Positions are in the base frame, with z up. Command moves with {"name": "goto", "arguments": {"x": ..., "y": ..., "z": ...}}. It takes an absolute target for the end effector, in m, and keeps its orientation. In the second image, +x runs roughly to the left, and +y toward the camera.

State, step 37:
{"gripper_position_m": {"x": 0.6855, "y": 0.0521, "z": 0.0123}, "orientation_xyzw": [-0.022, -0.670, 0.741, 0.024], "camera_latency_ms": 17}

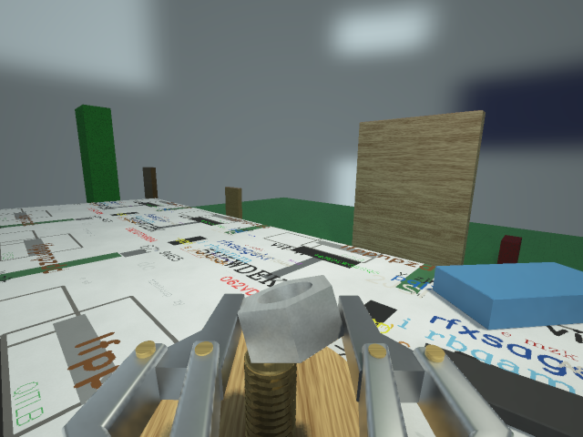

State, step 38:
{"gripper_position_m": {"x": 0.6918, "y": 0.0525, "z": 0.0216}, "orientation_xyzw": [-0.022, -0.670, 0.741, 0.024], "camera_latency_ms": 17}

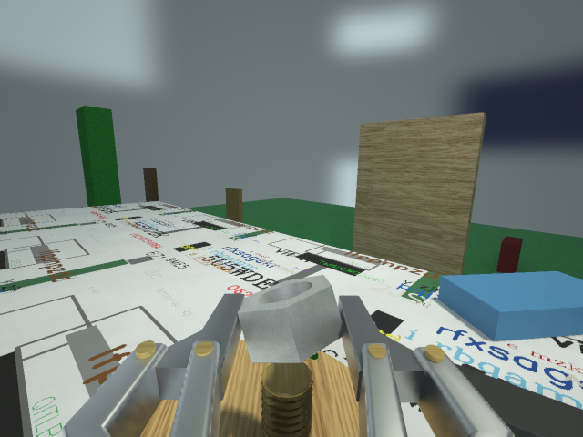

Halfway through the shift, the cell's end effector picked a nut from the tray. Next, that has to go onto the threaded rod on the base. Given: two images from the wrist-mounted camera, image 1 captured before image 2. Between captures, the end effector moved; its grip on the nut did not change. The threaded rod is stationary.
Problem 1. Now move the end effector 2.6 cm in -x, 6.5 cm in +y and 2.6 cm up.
{"name": "goto", "arguments": {"x": 0.6658, "y": 0.1175, "z": 0.0476}}
